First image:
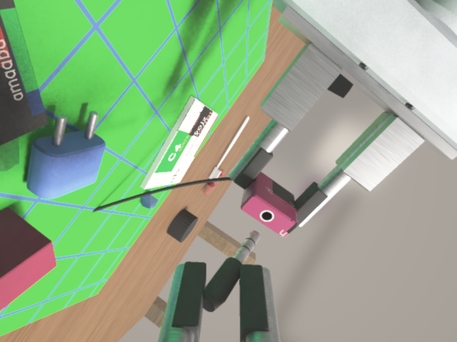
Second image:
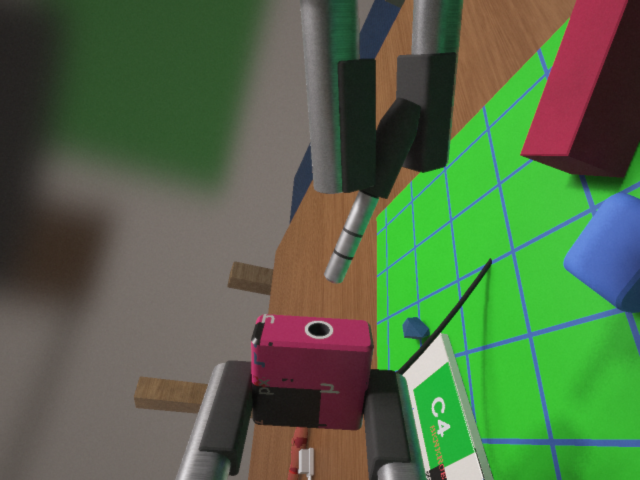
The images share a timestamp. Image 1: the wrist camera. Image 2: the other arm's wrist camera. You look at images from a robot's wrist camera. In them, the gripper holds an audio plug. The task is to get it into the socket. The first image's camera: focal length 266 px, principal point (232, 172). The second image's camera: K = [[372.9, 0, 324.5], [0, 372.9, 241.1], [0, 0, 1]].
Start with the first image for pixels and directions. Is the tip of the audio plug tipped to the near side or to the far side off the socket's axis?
Far side
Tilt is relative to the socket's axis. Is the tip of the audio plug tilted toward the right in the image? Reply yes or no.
yes
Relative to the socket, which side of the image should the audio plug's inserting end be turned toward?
Left
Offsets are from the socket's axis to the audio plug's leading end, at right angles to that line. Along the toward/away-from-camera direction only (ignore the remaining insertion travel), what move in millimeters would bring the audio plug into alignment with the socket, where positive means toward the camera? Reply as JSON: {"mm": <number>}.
{"mm": 3}
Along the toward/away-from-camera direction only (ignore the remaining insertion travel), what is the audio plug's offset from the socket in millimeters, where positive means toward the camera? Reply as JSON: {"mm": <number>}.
{"mm": -3}
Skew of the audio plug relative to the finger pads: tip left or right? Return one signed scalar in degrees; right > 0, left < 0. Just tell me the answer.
25
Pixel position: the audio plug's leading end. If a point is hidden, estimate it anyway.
(255, 234)
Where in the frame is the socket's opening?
(266, 216)
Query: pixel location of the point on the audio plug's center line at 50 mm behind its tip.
(214, 295)
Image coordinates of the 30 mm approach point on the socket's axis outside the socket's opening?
(265, 249)
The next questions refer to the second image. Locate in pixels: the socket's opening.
(318, 329)
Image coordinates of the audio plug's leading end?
(332, 280)
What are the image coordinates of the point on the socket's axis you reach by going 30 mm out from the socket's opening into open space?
(325, 243)
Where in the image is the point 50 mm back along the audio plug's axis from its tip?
(399, 124)
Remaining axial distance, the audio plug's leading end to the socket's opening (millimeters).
15 mm
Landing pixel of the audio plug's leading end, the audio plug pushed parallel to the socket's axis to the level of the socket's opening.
(329, 318)
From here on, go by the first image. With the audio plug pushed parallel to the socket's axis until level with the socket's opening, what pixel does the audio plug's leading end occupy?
(257, 219)
